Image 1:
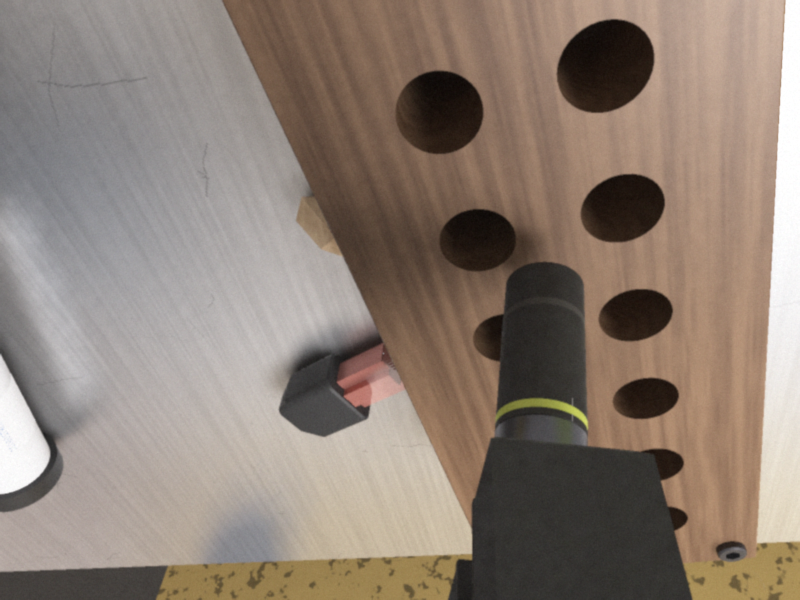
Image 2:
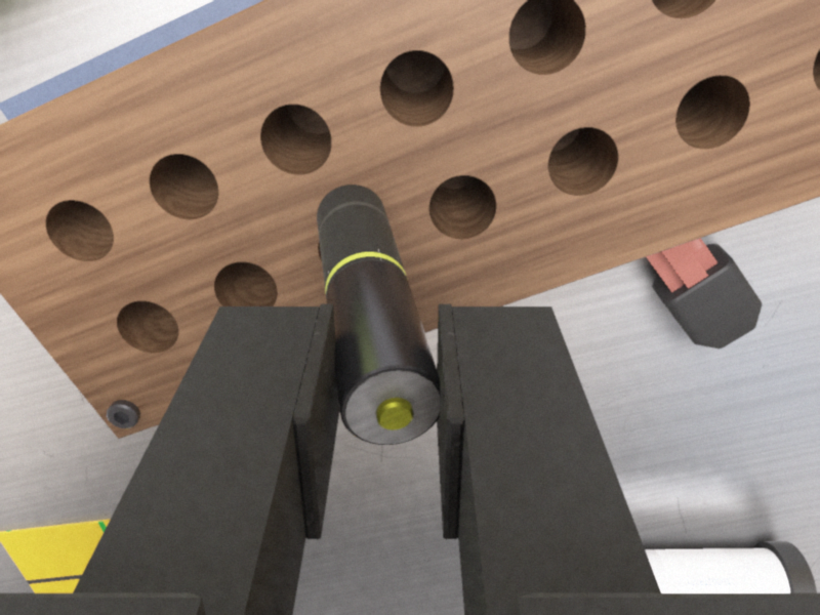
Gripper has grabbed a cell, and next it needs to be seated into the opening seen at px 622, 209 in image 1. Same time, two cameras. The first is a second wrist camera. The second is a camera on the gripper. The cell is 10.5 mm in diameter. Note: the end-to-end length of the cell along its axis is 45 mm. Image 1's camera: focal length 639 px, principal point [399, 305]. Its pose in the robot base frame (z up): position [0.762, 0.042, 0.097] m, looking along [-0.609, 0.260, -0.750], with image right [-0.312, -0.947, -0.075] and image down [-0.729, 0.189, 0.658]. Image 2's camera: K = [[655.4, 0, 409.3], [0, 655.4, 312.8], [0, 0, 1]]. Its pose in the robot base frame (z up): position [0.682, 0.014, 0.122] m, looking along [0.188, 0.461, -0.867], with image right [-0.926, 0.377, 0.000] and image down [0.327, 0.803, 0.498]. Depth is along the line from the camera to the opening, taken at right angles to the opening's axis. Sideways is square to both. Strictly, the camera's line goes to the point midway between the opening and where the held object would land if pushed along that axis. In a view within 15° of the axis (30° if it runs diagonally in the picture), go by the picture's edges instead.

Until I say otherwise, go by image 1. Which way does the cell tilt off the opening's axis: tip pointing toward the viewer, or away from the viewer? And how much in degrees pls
7.0 deg toward

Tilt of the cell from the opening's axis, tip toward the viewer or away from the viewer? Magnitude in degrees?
7.0 deg toward

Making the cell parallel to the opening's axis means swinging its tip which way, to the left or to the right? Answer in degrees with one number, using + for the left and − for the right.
8.0

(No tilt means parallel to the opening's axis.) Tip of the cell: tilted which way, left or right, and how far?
8.0° to the right

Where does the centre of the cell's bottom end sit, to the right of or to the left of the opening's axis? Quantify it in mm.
12.3 mm left

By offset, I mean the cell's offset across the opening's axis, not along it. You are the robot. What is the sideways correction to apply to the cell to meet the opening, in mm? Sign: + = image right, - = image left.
+12.3 mm

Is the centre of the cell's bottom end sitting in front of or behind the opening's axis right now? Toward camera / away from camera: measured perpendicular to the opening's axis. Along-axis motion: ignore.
Behind
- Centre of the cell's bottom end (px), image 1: [544, 286]
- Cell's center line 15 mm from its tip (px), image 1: [542, 377]
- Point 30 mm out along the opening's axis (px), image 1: [677, 370]
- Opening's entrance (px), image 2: [296, 140]
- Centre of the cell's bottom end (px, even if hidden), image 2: [351, 215]
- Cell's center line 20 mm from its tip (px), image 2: [365, 283]
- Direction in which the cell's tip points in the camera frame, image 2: [-0.17, -0.56, 0.81]
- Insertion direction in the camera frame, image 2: [0.00, -0.50, 0.87]
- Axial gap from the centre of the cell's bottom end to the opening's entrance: 7.5 mm
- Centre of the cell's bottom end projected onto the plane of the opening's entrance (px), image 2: [354, 198]
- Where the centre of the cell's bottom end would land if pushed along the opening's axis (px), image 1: [539, 253]
